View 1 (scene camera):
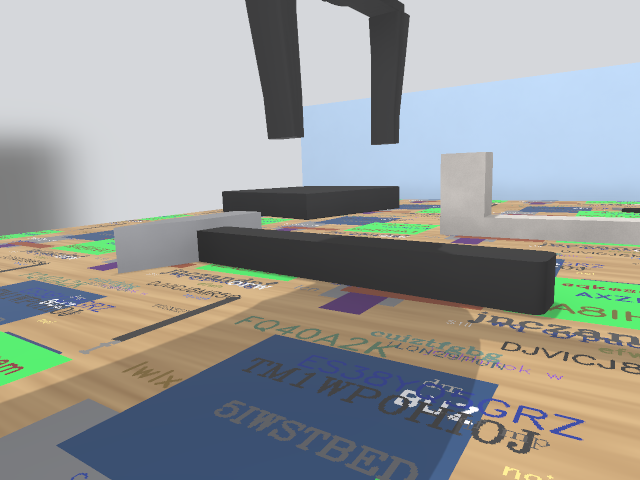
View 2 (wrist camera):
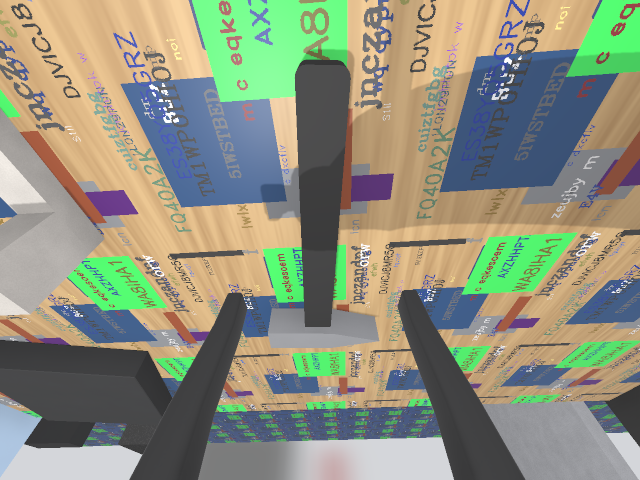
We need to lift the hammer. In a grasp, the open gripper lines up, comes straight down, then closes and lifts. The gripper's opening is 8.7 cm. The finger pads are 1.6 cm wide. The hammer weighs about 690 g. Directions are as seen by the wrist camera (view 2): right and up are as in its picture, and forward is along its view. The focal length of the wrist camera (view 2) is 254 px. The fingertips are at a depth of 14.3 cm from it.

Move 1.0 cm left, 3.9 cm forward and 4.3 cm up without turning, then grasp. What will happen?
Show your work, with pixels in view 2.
Open fingertips: [246, 227] and [367, 225]
Their height above the table: 1.8 cm
Way in: clear.
The fingers overlap it by 0.4 cm from their tips.
Width at the pads: 2.6 cm
Once gripped, the pads press on it head-on.
Weight: about 690 g
Center of mass: [314, 320], 12.7 cm horizontally from the middle of where it's gripped
That's more twist than the pads can resist.
Answer: It swings in the fingers, since they grip too far from its center of mass.

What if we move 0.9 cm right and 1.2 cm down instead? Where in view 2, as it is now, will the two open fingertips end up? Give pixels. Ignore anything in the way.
[261, 322] and [415, 320]

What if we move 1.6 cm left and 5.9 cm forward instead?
[246, 283] and [355, 281]
